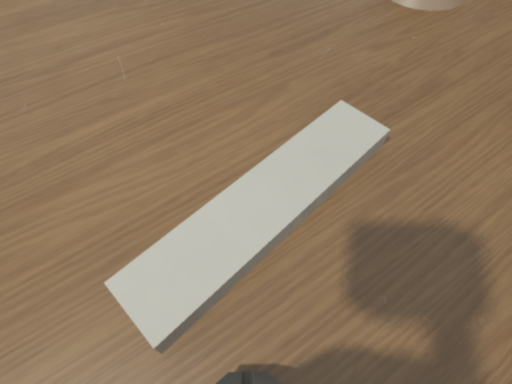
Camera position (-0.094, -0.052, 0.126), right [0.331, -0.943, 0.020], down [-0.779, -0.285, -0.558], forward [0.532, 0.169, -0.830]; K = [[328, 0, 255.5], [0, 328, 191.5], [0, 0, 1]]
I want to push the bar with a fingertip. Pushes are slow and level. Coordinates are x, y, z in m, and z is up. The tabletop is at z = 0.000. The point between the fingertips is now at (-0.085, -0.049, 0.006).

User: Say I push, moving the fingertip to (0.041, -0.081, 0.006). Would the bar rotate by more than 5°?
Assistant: No.

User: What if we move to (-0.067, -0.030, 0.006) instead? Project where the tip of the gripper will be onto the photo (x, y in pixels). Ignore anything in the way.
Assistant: (213, 303)

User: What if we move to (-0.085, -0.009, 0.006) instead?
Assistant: (136, 333)
